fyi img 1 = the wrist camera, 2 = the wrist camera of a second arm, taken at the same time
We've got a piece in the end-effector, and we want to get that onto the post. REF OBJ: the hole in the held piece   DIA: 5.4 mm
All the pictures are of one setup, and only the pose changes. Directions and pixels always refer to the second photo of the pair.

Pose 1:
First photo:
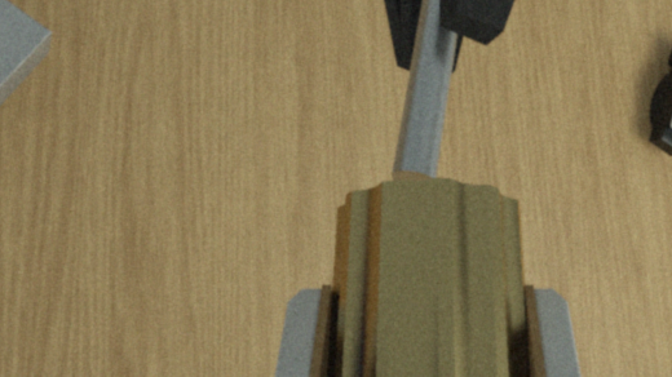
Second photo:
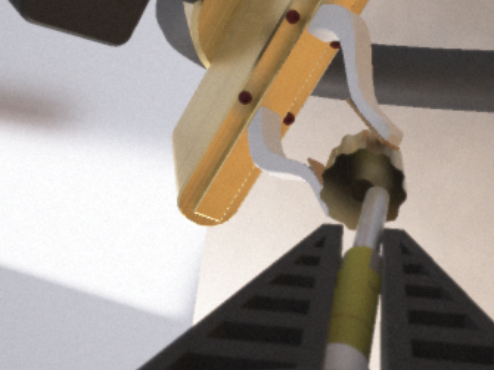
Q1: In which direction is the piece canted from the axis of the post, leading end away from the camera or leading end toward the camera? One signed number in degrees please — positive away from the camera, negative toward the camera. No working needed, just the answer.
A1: -8
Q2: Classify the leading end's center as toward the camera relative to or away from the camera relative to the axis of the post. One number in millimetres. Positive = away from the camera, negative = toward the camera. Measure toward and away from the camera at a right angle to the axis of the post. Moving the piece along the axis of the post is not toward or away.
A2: 1.3
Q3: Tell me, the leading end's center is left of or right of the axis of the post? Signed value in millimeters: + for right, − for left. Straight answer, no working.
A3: -3.4

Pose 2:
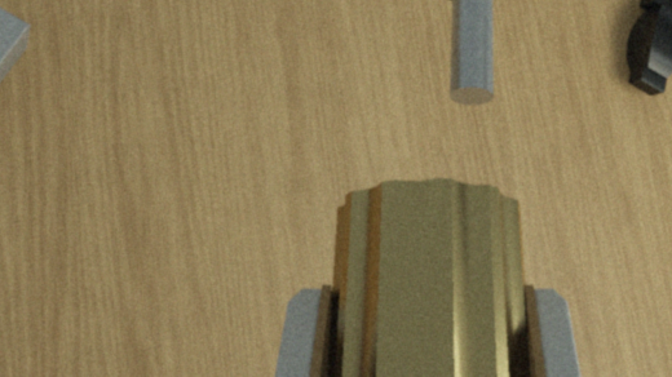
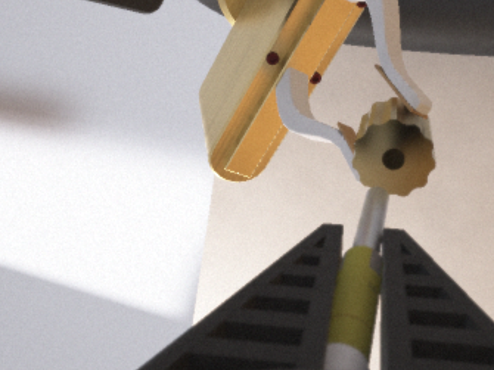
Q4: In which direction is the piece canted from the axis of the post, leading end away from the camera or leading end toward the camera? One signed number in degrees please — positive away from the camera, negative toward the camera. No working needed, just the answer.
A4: -1
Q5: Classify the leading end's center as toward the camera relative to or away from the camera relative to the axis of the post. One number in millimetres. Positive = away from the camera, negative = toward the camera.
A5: -4.1
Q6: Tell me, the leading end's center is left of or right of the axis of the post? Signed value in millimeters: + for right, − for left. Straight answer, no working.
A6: 1.8

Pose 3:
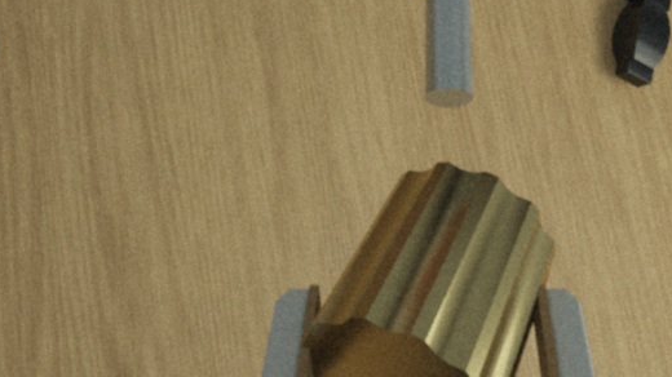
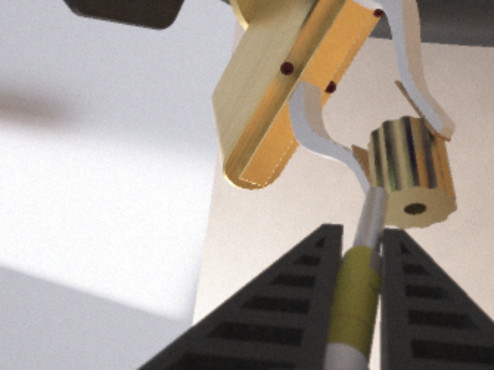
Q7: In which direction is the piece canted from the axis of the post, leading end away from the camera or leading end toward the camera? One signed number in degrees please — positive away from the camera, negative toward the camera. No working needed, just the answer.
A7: 32
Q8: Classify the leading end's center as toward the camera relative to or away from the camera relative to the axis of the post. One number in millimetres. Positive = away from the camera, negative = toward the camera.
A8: 6.9
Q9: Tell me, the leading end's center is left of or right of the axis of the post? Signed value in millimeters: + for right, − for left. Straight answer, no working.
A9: 8.7

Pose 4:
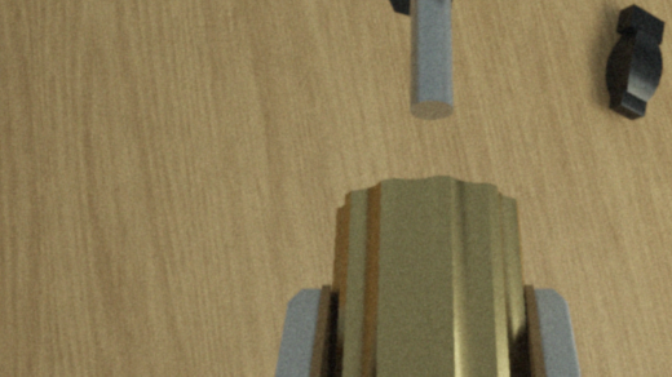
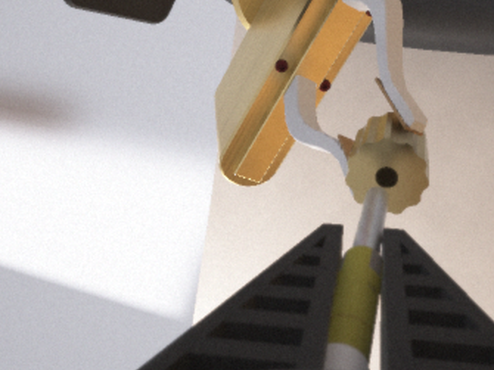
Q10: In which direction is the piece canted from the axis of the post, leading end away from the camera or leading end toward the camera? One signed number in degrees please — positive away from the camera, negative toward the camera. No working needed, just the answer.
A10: 0
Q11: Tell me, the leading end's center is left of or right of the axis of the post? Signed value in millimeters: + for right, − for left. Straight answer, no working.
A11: 1.1
